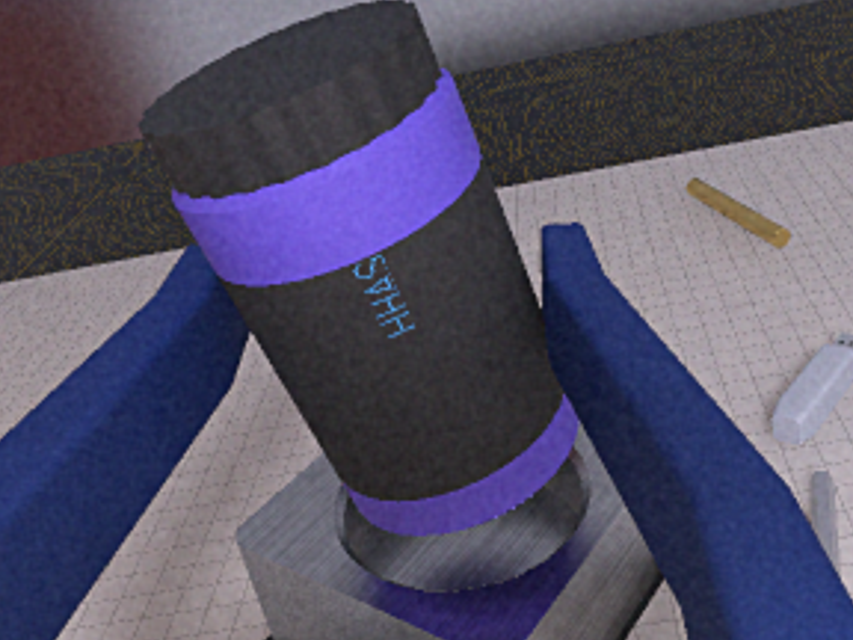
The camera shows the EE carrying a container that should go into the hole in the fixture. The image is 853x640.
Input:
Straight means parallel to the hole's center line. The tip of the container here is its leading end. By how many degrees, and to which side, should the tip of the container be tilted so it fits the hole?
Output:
13° to the left
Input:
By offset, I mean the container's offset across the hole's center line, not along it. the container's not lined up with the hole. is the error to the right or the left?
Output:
to the right
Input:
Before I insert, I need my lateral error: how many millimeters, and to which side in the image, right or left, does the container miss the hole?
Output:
2.7 mm, right
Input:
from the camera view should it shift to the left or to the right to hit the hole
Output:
to the left
